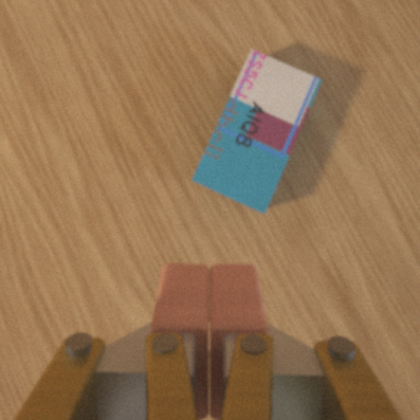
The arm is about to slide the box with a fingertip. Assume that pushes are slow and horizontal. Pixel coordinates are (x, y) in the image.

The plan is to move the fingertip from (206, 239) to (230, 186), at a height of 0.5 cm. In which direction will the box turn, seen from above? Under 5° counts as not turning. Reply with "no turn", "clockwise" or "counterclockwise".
no turn

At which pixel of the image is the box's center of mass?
(255, 132)

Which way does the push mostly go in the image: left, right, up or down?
up
